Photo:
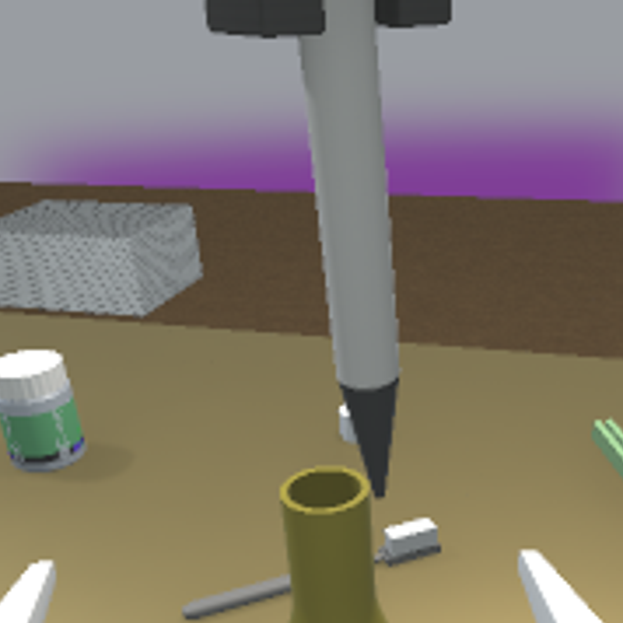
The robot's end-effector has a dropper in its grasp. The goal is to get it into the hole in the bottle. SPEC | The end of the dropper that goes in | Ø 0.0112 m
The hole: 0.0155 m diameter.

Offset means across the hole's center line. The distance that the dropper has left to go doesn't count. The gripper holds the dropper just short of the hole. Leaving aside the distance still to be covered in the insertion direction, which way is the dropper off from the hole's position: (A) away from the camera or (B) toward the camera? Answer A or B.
B
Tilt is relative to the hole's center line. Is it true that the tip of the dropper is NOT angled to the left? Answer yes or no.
yes
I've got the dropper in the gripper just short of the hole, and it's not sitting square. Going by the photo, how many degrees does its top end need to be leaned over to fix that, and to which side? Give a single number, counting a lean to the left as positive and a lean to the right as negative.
-1.9°
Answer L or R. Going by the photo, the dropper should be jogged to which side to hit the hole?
L
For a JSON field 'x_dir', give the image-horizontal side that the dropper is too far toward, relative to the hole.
right
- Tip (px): (379, 496)
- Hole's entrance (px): (324, 488)
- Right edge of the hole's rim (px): (361, 486)
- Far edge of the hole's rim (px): (324, 470)
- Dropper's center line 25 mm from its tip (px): (369, 382)
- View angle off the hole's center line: 59.3 degrees
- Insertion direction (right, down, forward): [0.04, 0.85, 0.52]
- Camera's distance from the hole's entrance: 18.8 cm
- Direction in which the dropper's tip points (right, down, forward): [0.07, 0.84, 0.54]
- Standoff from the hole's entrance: 2.7 mm
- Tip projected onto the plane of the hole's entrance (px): (380, 507)
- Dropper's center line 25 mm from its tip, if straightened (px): (373, 380)
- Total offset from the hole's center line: 14.1 mm
